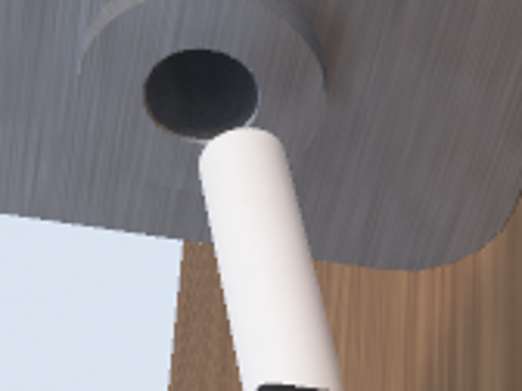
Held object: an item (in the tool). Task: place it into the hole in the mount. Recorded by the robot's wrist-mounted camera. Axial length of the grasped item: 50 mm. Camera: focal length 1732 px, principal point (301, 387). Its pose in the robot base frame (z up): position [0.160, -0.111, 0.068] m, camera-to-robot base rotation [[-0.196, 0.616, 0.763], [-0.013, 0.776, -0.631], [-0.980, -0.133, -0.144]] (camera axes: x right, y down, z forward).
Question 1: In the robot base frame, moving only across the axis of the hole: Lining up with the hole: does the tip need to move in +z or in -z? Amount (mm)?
+z, 4.3 mm

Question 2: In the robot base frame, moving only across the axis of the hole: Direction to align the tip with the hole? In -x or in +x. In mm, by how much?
+x, 0.1 mm

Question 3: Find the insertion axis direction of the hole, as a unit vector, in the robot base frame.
[0.06, -1.00, 0.00]

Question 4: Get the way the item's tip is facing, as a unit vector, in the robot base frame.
[0.07, -0.98, 0.17]

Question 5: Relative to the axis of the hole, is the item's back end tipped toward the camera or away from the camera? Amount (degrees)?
away, 1°

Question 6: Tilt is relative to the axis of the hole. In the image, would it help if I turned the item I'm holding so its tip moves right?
Yes

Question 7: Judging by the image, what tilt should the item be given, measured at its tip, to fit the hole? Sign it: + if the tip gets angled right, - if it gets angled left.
10°

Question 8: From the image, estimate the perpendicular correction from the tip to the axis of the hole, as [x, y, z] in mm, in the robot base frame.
[0.1, 0.0, 4.3]
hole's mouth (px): (201, 97)
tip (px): (242, 162)
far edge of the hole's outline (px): (199, 141)
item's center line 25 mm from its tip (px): (285, 353)
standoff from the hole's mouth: 9.0 mm
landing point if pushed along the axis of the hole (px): (244, 103)
